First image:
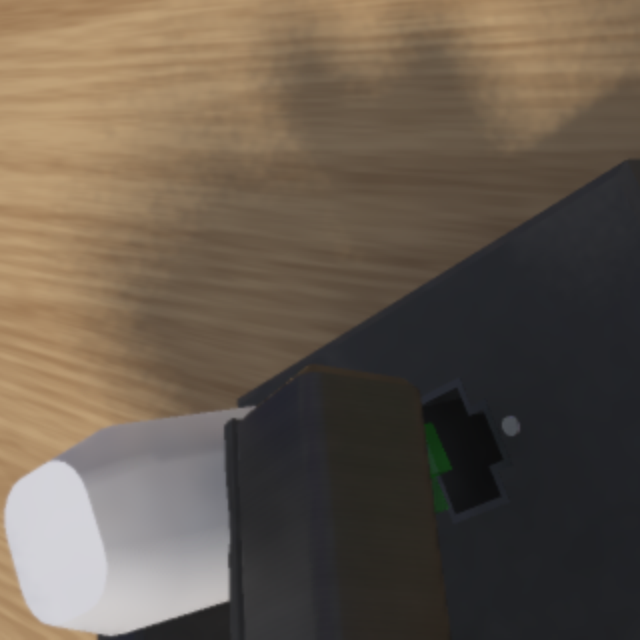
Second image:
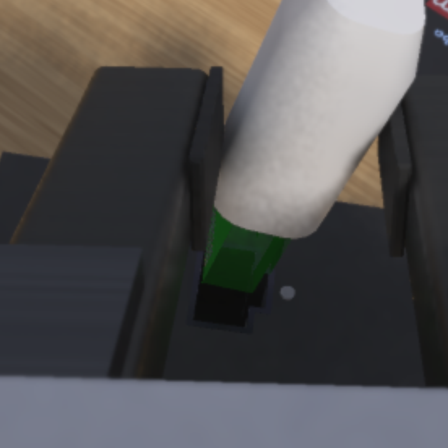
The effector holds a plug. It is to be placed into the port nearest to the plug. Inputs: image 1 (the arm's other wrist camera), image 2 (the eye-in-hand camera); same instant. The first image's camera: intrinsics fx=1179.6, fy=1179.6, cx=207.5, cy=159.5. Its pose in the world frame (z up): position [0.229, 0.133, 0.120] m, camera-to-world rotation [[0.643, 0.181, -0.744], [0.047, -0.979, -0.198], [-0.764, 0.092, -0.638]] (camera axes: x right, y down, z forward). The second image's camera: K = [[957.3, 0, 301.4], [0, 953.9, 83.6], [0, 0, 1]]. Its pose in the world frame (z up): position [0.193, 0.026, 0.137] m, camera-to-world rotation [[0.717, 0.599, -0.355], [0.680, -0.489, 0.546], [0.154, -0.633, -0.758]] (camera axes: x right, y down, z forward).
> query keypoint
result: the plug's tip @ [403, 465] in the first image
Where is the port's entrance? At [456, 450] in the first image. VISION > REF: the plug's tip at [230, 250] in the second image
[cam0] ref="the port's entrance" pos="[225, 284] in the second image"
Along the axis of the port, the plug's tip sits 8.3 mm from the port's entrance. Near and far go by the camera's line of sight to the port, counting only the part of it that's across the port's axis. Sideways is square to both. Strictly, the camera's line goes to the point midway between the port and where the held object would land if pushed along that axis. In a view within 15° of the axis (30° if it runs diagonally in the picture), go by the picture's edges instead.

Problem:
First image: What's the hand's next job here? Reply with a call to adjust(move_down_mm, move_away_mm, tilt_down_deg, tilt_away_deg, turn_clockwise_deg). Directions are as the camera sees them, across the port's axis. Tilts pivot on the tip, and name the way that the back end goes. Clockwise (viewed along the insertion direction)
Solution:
adjust(0.0, -0.2, 1, 11, 2)
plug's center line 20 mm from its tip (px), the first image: [284, 491]
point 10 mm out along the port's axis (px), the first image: [393, 467]
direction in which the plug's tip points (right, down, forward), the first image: [0.68, 0.07, 0.73]
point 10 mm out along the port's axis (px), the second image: [233, 243]
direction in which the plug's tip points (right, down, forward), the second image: [-0.34, 0.65, 0.68]
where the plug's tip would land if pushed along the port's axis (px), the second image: [224, 284]
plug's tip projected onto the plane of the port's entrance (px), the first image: [455, 451]
